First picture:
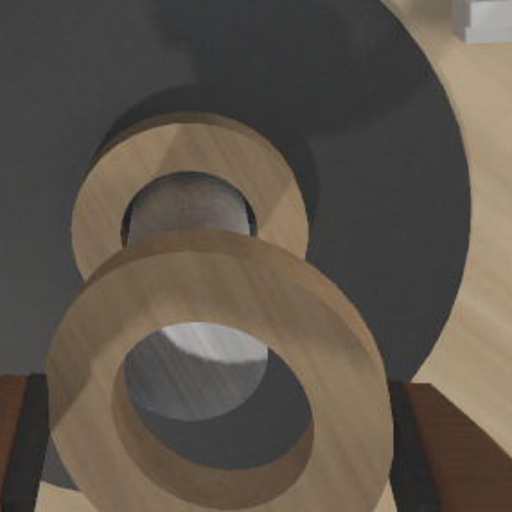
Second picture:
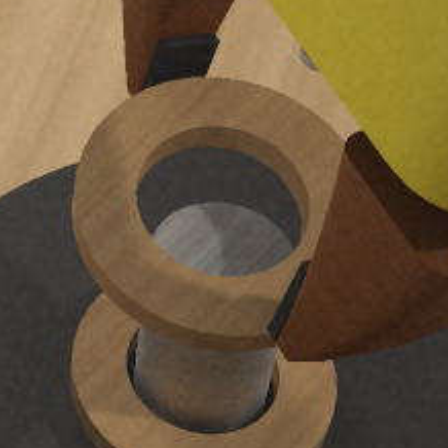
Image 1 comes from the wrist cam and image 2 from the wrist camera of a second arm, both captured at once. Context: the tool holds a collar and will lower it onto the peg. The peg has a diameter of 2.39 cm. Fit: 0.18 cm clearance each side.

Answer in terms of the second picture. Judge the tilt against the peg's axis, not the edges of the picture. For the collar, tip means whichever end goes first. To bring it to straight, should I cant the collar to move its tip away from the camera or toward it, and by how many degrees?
Tip toward the camera, 10°
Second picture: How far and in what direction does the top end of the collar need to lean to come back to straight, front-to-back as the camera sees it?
10° away from the camera
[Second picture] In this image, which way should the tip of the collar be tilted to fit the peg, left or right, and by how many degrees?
Right, 4 degrees
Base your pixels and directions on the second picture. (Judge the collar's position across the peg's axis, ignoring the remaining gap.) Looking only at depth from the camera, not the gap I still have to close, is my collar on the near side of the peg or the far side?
It's on the far side.
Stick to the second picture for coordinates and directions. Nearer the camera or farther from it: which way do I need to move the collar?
Nearer the camera.
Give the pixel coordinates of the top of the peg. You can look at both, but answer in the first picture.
[189, 352]
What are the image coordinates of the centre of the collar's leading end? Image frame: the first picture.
[216, 383]
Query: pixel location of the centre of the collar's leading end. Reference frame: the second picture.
[216, 217]
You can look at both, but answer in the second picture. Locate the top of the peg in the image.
[222, 258]
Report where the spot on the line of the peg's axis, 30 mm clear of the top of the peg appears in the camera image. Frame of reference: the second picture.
[245, 137]
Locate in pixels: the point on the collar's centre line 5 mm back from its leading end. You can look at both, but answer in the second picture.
[220, 203]
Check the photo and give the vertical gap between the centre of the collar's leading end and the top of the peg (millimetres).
6
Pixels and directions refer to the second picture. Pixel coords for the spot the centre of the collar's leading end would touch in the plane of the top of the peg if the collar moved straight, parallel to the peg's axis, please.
[212, 240]
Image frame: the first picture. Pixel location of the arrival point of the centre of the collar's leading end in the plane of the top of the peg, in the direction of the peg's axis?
[215, 352]
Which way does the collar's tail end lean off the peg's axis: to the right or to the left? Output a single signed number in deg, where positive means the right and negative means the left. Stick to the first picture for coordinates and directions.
-10
